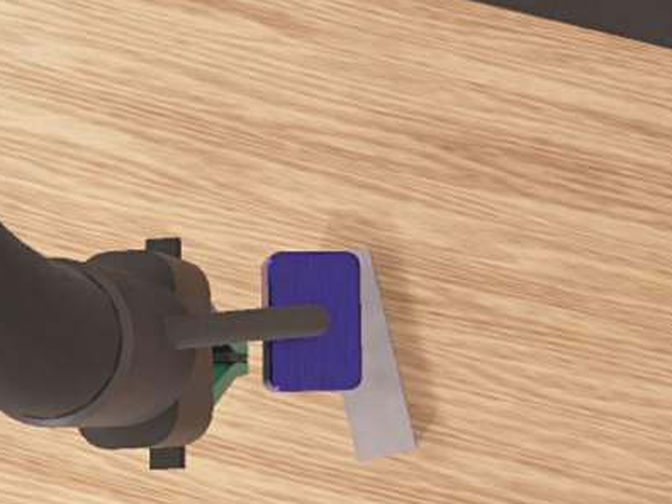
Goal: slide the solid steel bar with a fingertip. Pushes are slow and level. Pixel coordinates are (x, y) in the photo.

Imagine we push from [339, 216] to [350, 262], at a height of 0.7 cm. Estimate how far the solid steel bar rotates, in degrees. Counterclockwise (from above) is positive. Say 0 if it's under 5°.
0
